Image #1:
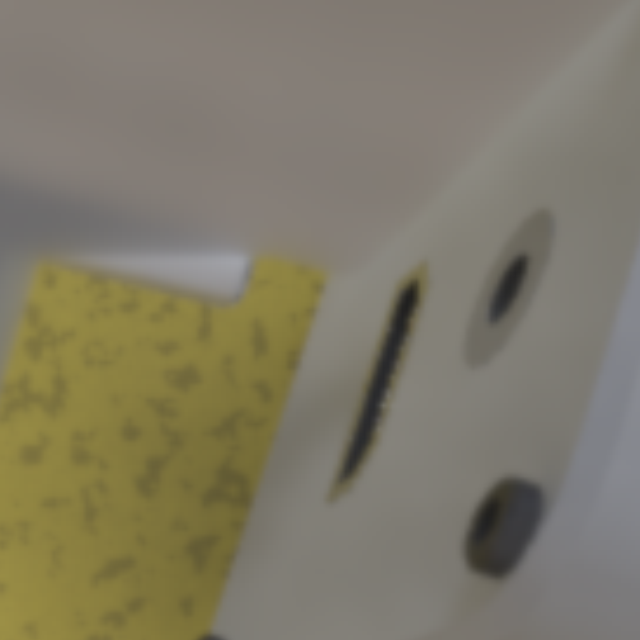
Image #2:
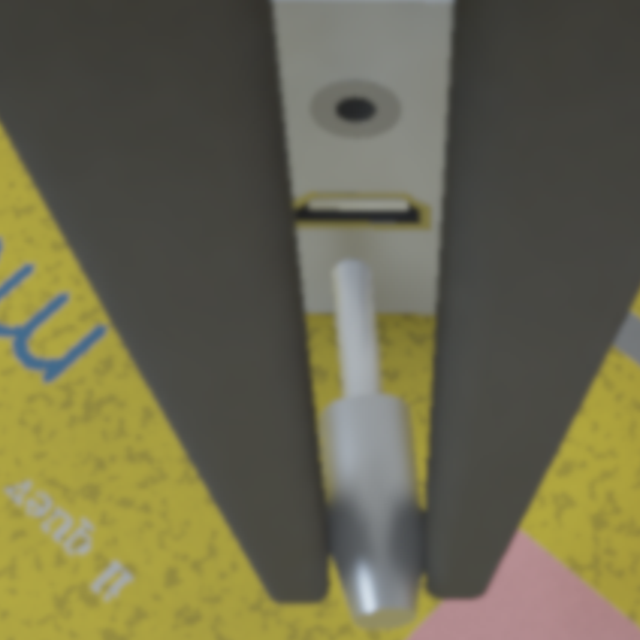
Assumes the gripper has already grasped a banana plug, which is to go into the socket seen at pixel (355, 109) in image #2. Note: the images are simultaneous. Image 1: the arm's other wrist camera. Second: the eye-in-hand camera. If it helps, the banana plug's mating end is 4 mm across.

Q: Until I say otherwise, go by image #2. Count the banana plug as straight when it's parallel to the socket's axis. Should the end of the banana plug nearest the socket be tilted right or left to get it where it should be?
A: right
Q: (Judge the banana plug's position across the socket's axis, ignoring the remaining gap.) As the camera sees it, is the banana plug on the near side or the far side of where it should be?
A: the far side
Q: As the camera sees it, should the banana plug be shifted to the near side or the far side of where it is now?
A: the near side
